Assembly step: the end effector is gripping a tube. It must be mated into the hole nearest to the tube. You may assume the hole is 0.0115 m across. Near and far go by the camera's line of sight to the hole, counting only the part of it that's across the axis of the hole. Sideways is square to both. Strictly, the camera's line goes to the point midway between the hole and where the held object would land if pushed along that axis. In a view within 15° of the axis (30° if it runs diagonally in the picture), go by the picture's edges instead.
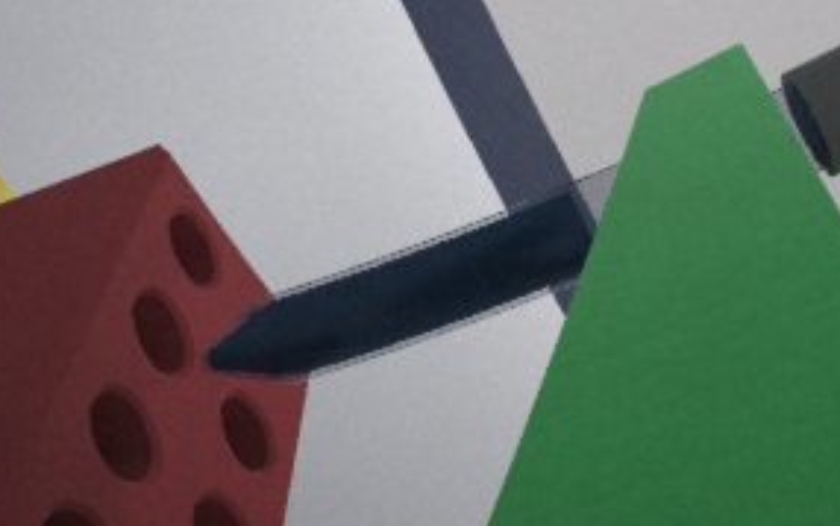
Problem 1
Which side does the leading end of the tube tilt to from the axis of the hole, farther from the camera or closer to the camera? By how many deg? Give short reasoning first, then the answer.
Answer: If it were straight, the tube would be seen about 59° from end-on
It's seen about 68° from end-on
Its back end leans 68 - 59 = 9° farther from the camera, so its leading end points closer to the camera
Answer: Closer, 9 degrees
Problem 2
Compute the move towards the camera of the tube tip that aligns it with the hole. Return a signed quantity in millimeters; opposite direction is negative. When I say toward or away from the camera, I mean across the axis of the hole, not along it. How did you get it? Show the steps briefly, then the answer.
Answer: Leading end at (205, 362), hole at (127, 434)
Gap along the axis ≈ 12.0 mm
Pushed straight in, it lands at (126, 385)
Its miss has a component of 16.7 px farther from the camera
Scale that way ≈ 4.68 px/mm
Offset = 16.7 / 4.68 = 3.6 mm
Answer: 3.6
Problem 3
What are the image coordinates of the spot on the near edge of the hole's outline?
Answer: (99, 442)
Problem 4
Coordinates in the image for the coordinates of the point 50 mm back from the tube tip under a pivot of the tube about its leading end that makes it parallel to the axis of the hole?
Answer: (599, 217)
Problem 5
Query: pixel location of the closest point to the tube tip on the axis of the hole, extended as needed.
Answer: (208, 413)
